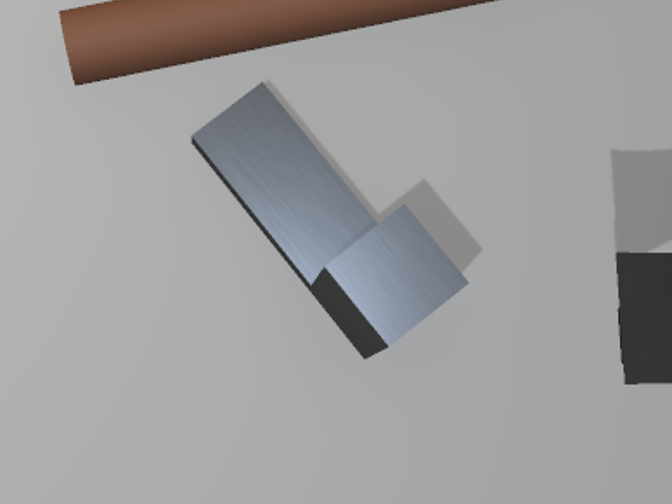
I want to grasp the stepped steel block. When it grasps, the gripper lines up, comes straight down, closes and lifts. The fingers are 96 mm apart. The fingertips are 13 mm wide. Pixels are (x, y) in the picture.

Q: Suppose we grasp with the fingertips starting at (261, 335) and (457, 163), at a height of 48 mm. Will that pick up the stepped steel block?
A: Yes
